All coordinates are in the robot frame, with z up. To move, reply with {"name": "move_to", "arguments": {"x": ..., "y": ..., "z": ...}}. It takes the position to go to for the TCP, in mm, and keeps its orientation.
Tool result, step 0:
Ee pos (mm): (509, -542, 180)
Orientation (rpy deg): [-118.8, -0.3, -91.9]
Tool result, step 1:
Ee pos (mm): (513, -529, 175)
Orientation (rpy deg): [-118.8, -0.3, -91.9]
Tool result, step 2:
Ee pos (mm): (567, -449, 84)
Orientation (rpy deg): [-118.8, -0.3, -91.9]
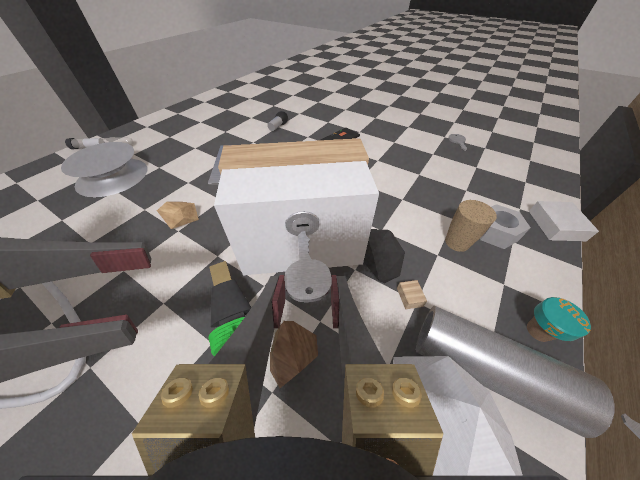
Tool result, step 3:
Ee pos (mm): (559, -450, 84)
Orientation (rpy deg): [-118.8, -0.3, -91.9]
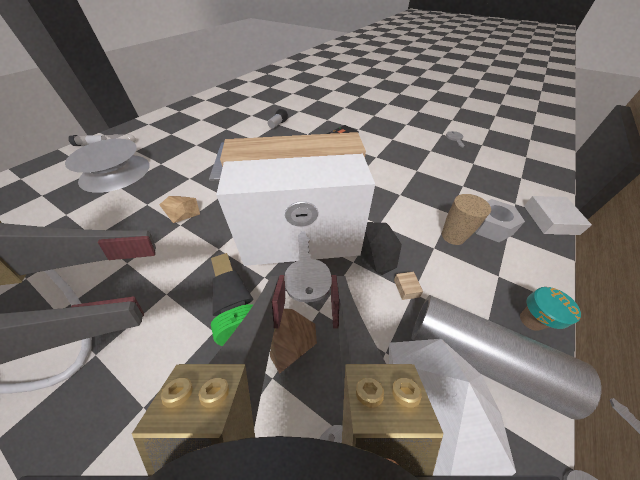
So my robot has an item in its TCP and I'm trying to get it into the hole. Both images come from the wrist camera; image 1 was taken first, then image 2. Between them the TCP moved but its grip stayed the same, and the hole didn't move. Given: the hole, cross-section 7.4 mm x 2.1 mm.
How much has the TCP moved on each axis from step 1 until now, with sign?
(46, 79, -91)
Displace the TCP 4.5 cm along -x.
{"name": "move_to", "arguments": {"x": 514, "y": -450, "z": 84}}
